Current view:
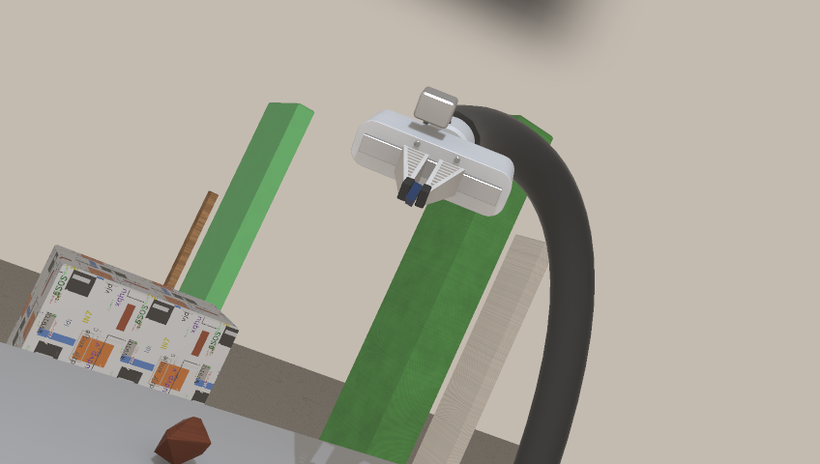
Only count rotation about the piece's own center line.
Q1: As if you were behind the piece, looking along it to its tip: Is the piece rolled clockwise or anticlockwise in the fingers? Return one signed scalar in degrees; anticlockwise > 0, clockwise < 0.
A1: 8
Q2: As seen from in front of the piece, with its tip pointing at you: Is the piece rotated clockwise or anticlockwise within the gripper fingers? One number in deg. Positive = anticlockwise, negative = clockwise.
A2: -8
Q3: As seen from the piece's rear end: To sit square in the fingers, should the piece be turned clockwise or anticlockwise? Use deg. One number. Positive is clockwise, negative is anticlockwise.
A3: 8
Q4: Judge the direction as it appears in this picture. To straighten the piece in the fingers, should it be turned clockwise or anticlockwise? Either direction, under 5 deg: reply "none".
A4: Anticlockwise
